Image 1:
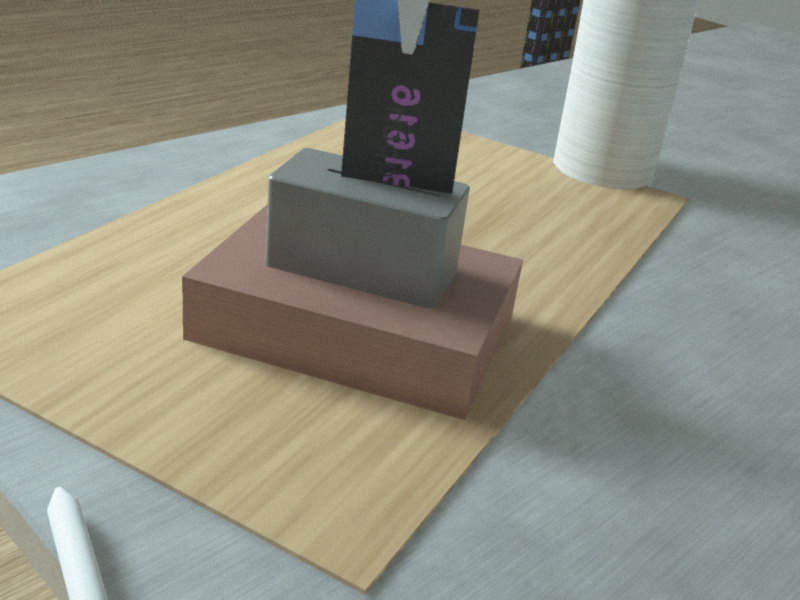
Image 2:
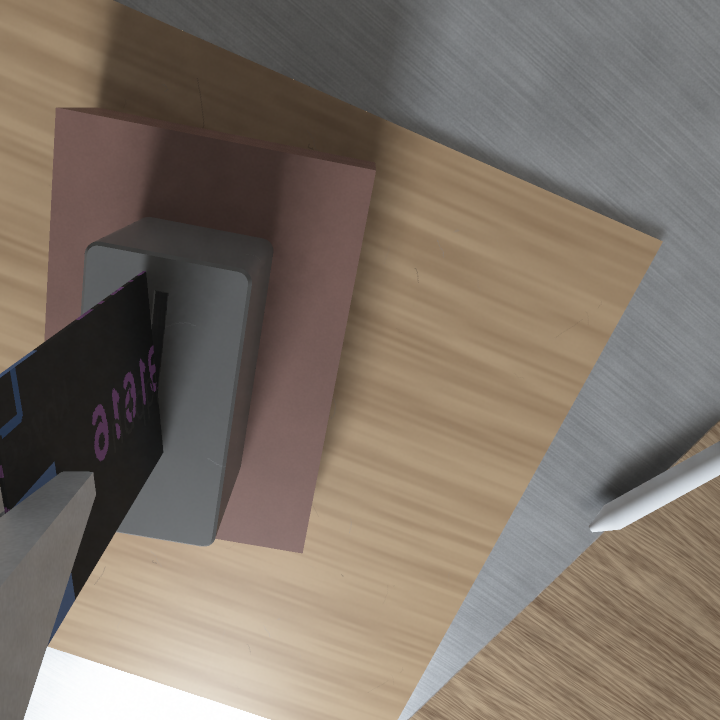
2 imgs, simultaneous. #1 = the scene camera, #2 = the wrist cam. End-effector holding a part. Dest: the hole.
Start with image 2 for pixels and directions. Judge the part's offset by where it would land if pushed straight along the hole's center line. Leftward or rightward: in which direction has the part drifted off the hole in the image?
Rightward

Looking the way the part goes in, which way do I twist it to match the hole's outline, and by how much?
Clockwise, 11°

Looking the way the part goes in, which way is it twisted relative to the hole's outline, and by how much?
Counterclockwise, 11°

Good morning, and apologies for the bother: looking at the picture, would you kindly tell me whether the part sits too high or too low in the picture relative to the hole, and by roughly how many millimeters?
Too high, by 6.7 mm

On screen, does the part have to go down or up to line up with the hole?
Down
